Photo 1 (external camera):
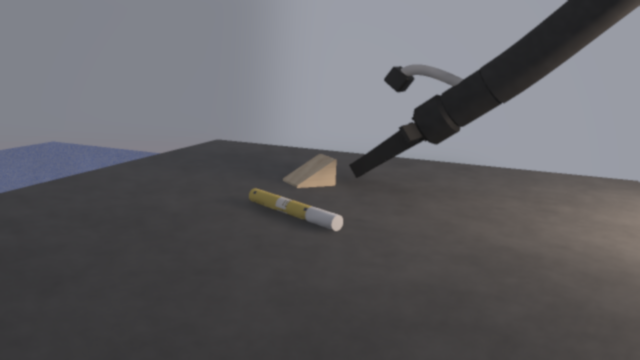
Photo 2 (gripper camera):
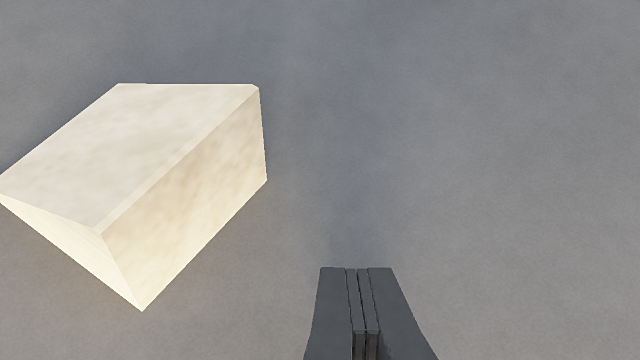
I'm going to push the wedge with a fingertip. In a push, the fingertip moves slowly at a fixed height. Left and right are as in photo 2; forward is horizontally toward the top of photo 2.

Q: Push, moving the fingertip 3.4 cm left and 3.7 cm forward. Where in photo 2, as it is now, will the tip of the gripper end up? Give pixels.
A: (212, 171)

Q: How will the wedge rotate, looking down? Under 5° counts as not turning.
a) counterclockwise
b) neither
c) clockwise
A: a
